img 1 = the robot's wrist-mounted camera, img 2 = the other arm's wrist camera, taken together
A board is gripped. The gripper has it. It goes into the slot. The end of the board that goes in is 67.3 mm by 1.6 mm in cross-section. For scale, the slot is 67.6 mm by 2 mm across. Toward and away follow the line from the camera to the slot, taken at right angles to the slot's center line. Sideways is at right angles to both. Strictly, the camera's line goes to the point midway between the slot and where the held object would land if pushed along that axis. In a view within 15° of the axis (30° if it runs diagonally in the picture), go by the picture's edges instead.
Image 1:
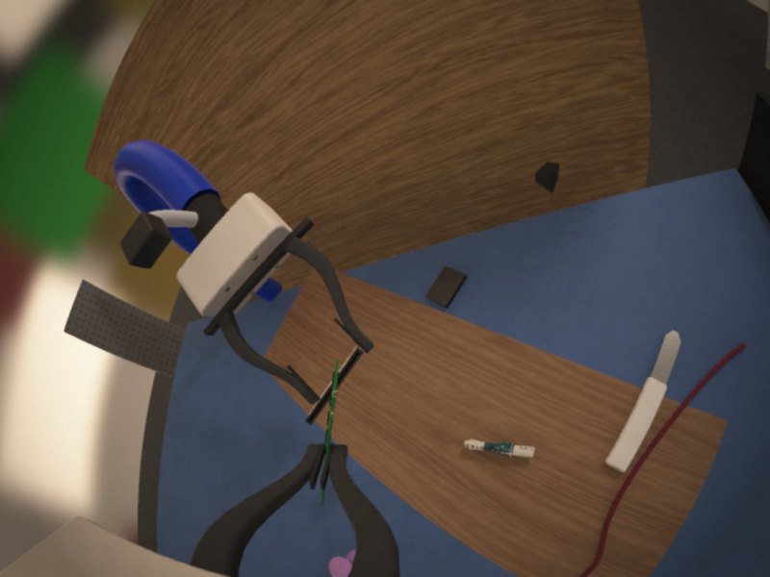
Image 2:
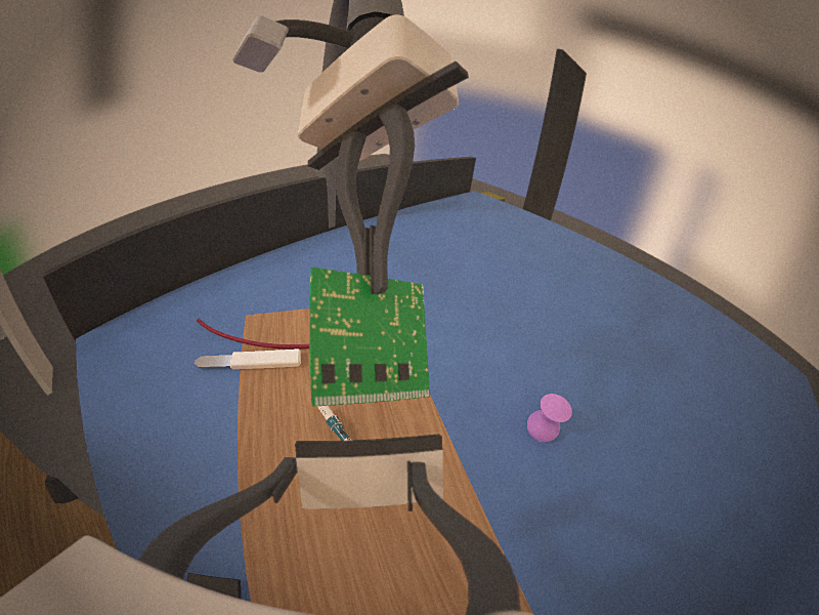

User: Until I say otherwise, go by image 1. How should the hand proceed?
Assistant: Swing the board's back end 6° left, pivoting on its leading end. Turn it 26° clockwise, as seen from its back end. Shift the board 4.0 mm left and 6.0 mm to the near side. Then push it straight in.
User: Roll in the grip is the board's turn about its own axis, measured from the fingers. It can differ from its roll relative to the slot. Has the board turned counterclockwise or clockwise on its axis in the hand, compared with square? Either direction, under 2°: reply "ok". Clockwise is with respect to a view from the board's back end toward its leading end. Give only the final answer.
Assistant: clockwise
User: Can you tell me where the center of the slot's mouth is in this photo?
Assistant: (332, 389)
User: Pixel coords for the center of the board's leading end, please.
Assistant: (331, 406)
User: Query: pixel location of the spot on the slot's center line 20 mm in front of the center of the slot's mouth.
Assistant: (328, 397)
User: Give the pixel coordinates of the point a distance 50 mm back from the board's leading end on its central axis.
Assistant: (328, 442)
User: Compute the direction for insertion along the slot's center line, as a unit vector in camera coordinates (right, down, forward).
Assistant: [-0.03, 0.03, 1.00]
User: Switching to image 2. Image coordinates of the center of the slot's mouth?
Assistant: (369, 440)
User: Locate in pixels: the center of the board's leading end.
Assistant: (376, 402)
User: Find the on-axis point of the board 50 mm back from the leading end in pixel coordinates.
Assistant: (372, 302)
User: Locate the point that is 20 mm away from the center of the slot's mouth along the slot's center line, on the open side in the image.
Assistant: (367, 400)
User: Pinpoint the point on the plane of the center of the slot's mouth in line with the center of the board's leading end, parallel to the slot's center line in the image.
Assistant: (378, 437)
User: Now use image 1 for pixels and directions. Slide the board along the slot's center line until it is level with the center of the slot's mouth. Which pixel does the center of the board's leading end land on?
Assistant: (334, 398)
